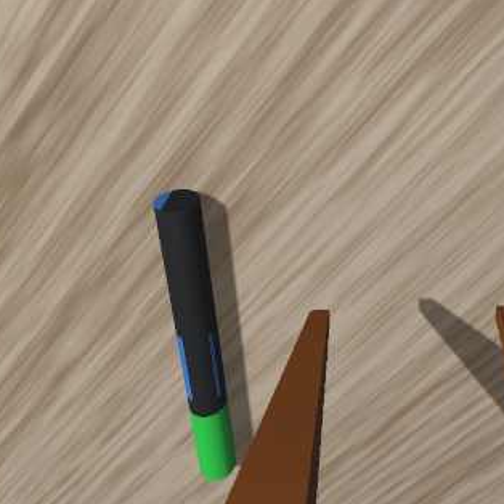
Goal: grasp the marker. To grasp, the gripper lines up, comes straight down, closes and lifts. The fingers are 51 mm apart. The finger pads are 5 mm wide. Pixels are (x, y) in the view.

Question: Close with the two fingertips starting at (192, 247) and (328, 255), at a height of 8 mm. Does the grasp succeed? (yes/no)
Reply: no
